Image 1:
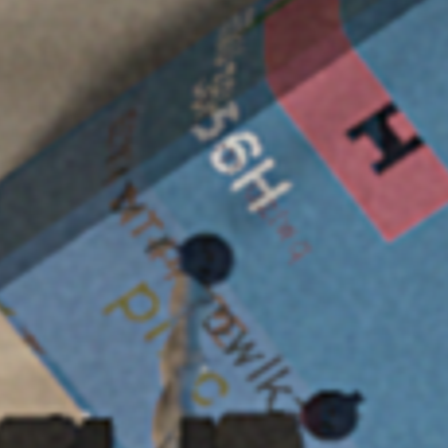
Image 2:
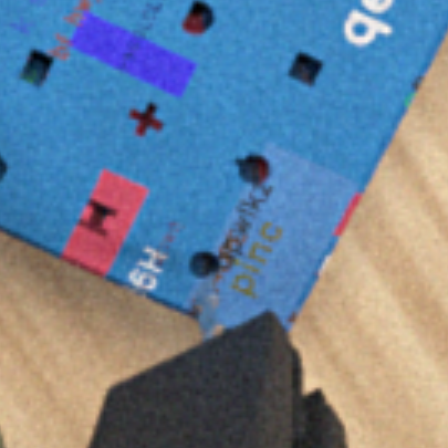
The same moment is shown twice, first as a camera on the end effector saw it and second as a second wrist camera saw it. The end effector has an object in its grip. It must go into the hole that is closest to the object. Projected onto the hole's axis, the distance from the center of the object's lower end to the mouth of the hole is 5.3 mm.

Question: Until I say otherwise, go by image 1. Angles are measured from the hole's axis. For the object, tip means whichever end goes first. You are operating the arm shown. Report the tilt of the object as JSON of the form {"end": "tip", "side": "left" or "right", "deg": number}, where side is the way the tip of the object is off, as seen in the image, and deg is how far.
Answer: {"end": "tip", "side": "right", "deg": 2}

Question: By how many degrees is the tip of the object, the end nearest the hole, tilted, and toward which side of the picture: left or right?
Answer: 2° to the right

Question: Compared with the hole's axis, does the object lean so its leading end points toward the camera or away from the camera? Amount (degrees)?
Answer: 0°

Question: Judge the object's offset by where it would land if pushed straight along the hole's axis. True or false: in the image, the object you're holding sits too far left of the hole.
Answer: True

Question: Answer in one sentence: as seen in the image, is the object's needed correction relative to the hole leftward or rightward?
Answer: Its needed correction is rightward.

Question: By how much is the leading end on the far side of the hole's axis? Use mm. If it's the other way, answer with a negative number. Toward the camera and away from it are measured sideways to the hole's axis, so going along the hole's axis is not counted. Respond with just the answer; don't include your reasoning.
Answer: 0.1
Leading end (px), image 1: (194, 292)
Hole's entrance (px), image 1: (205, 259)
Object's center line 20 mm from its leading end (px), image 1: (176, 433)
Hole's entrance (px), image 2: (204, 266)
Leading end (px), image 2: (207, 284)
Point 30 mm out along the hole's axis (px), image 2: (207, 355)
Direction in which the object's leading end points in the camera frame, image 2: [-0.04, -0.17, 0.98]
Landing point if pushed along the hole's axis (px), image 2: (207, 270)
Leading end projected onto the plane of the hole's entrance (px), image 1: (195, 260)

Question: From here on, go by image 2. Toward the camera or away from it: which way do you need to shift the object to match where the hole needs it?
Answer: Toward

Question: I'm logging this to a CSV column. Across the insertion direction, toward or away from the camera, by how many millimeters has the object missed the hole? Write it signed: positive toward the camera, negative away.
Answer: -0.6
